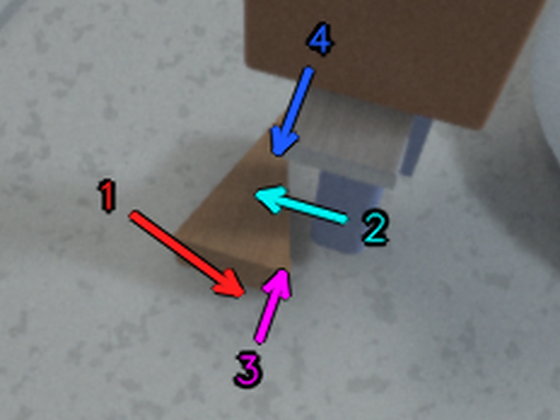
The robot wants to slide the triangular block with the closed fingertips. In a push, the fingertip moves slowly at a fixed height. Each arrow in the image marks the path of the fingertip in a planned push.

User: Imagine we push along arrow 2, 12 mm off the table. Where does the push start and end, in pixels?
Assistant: From (343, 219) to (260, 194)

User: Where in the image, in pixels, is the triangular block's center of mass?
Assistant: (250, 217)

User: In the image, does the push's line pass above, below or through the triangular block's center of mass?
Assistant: Above it

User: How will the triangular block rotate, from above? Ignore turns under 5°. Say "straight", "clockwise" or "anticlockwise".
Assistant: anticlockwise
